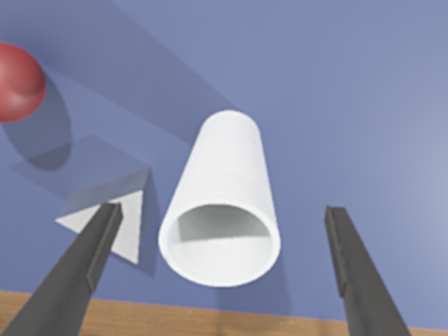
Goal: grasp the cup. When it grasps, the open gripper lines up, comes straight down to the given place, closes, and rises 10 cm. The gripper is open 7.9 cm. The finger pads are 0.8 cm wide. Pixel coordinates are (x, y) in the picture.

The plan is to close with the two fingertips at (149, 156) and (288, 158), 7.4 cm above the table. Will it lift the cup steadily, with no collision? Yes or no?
No
